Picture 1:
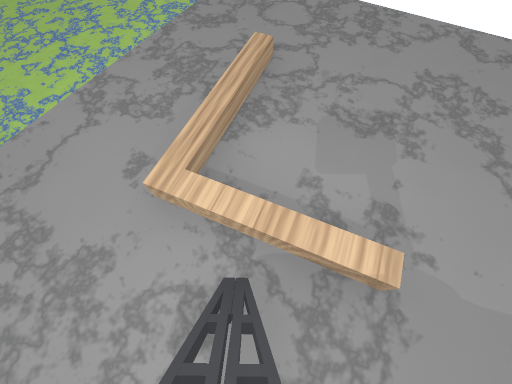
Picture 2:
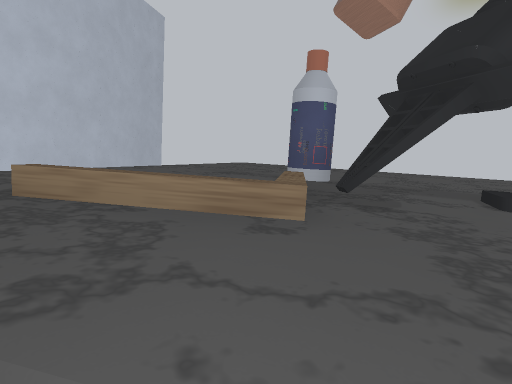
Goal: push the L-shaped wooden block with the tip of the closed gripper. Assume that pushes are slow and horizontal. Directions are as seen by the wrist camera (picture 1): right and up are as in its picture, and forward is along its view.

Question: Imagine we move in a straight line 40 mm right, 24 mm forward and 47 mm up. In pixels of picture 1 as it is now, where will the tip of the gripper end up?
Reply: (308, 183)

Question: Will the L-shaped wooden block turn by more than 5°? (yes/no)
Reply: yes
